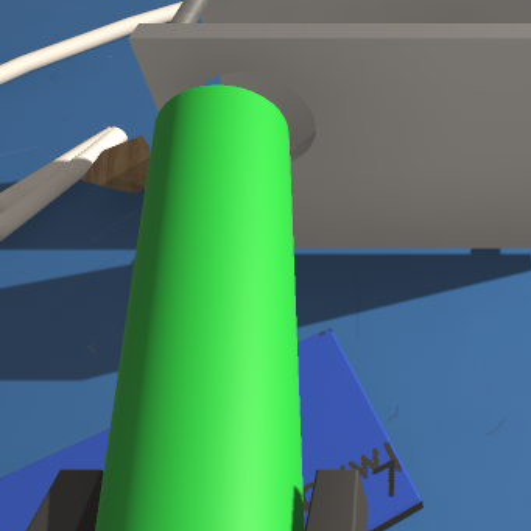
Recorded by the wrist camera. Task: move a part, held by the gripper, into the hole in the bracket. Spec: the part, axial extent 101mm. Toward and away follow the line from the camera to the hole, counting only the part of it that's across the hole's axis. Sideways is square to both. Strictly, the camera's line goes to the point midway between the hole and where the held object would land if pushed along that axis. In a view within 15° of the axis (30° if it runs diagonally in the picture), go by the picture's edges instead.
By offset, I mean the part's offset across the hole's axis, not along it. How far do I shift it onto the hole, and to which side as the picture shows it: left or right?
5.2 mm to the right

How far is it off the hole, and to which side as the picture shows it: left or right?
5.2 mm to the left

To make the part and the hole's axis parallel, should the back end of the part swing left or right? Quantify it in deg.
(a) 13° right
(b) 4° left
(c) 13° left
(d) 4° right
c

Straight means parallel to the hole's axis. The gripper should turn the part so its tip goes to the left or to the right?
So the tip goes to the right.

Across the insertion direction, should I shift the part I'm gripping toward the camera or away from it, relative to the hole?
I should shift it away from the camera.

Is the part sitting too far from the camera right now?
No

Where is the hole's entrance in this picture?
(255, 121)

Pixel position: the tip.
(223, 135)

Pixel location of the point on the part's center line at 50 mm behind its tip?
(214, 320)

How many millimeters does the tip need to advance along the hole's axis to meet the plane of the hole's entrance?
11.6 mm

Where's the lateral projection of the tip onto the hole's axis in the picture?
(243, 152)
